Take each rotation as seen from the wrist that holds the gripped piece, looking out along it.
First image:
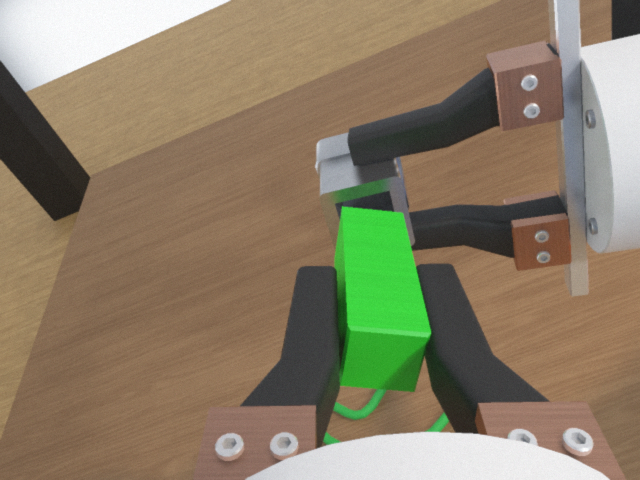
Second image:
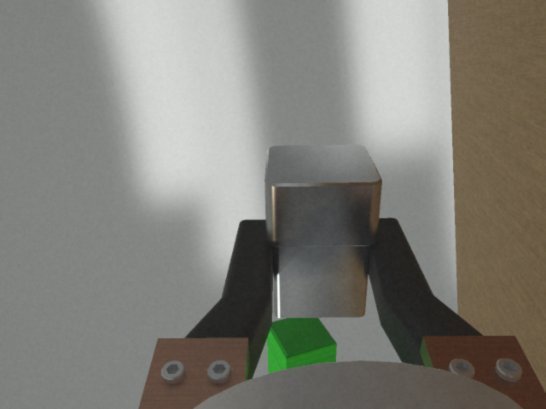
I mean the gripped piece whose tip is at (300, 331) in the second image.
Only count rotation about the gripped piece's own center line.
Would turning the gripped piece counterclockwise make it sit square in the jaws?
yes
